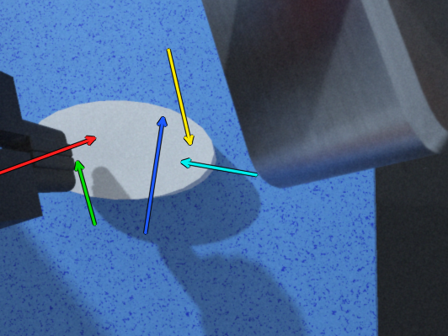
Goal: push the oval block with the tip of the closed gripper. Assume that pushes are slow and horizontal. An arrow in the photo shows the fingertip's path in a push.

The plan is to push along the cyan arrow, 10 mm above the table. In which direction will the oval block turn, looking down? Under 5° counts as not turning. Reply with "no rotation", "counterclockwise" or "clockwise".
no rotation
